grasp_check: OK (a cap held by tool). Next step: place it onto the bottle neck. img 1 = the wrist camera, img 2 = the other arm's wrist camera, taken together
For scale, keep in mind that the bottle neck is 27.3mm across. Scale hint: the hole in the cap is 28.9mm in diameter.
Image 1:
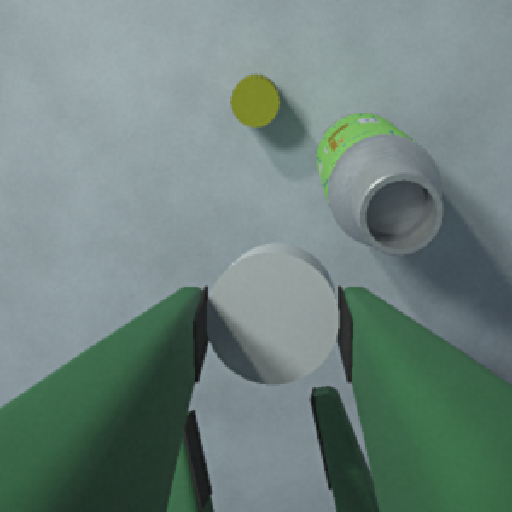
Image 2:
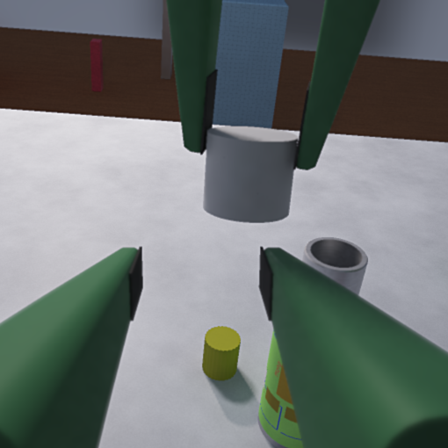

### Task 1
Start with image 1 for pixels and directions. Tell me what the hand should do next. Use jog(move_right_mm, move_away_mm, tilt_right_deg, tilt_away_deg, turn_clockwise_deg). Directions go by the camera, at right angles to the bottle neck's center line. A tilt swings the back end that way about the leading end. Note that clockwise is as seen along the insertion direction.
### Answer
jog(43.4, -6.4, -1, 12, 0)

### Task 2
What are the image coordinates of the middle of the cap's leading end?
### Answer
[277, 300]

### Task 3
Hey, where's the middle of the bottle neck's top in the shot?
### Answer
[401, 215]

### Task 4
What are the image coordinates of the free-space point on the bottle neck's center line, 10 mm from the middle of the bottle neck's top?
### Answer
[406, 223]

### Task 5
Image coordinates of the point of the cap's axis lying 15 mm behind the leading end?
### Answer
[274, 309]

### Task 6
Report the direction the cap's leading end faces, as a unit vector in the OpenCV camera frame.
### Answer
[0.06, -0.12, 0.99]

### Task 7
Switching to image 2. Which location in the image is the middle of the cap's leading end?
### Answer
[245, 209]

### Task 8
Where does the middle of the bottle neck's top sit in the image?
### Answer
[336, 253]

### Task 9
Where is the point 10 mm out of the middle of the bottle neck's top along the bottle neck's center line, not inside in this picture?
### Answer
[340, 233]

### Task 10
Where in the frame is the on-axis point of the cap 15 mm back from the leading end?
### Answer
[249, 172]

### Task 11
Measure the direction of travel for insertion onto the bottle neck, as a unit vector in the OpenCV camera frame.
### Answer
[-0.07, 0.85, 0.53]

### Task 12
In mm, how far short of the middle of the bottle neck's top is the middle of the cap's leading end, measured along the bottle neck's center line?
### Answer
24.1 mm

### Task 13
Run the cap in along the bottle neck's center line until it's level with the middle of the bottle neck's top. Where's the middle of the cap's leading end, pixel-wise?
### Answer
[239, 260]

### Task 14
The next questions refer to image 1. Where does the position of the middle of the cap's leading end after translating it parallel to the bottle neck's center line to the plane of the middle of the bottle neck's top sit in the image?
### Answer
[277, 274]

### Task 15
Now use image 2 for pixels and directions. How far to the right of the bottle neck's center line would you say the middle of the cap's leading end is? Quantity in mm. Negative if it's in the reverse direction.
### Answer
-39.3

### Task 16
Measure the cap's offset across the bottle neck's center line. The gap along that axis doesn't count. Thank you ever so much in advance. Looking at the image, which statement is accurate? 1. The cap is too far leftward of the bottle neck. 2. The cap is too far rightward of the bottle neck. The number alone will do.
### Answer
1
